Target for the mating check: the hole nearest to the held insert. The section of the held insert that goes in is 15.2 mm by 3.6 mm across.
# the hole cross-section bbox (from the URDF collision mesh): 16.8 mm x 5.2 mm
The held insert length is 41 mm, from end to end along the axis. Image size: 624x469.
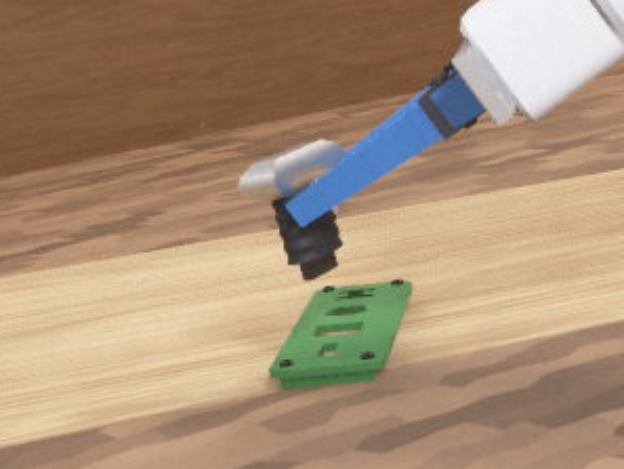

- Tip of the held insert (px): (321, 273)
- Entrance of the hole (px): (327, 349)
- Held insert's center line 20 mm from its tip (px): (304, 214)
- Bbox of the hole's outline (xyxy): [316, 342, 338, 356]
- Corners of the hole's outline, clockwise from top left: (323, 343), (338, 342), (332, 355), (316, 356)
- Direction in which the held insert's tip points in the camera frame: [0.26, 0.96, 0.10]
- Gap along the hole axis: 25.2 mm
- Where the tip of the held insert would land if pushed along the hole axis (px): (330, 350)
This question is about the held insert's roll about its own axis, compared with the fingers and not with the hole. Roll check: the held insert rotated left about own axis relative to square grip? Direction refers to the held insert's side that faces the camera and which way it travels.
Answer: Yes
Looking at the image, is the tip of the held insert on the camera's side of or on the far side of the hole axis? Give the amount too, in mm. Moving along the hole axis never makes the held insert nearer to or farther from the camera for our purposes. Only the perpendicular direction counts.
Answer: Can't tell exactly from this view: somewhere between 4.0 mm to the camera's side and 9.0 mm to the far side. I'd look again from closer, or from another side.
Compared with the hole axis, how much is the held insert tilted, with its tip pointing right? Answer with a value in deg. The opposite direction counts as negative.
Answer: +8
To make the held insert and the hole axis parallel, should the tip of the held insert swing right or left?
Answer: Left
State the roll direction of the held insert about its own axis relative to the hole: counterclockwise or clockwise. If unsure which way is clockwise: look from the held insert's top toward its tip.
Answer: Clockwise
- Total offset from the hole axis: 1.9 mm
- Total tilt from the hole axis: 8°
